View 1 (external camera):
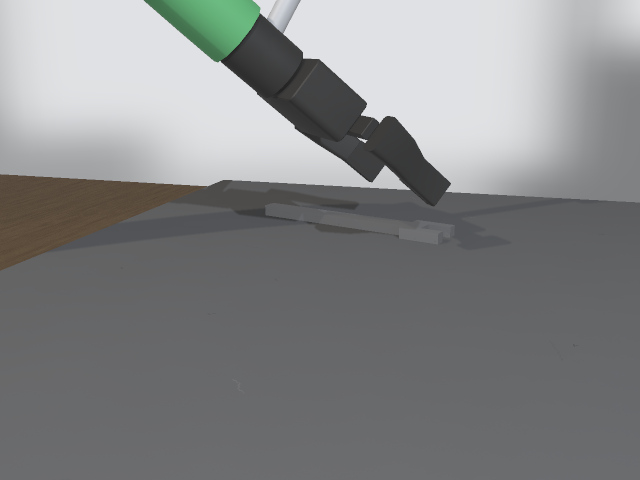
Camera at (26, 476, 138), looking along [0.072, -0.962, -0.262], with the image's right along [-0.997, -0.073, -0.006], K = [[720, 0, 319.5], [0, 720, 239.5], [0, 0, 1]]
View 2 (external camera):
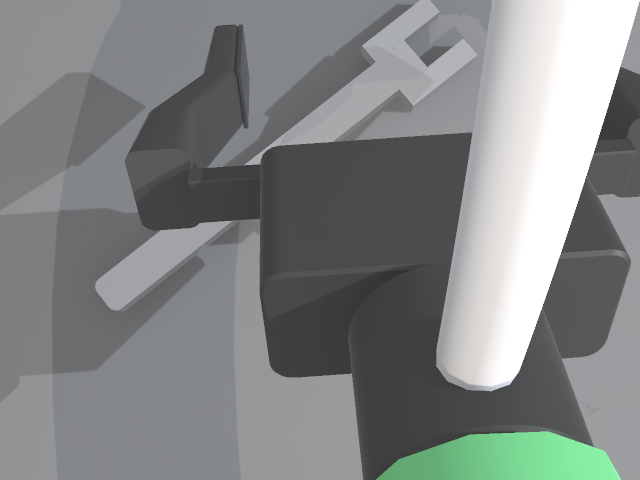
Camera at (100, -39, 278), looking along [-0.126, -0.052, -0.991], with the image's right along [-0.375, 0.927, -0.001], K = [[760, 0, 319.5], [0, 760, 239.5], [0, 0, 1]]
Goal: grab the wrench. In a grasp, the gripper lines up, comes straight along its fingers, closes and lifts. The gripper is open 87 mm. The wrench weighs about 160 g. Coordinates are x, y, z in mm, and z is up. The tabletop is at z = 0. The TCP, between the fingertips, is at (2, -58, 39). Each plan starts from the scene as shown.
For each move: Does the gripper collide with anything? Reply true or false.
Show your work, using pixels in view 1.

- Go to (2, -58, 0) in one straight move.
Path of the gripper's tip: (405, 181) to (404, 232)
Height above the table: 39 mm to 0 mm
After 31 mm, a finger hits the table at (367, 218).
Answer: true

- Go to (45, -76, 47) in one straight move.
Path of the gripper's tip: (405, 181) to (348, 166)
Height above the table: 39 mm to 47 mm
Nothing is in the way.
Answer: false
